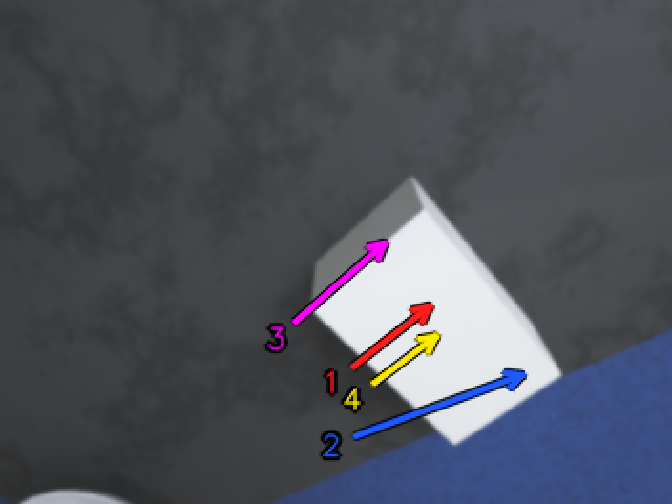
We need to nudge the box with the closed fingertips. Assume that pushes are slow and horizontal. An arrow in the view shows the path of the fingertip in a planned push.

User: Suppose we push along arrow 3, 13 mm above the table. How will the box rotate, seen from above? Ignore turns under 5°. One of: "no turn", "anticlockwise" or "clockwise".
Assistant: clockwise
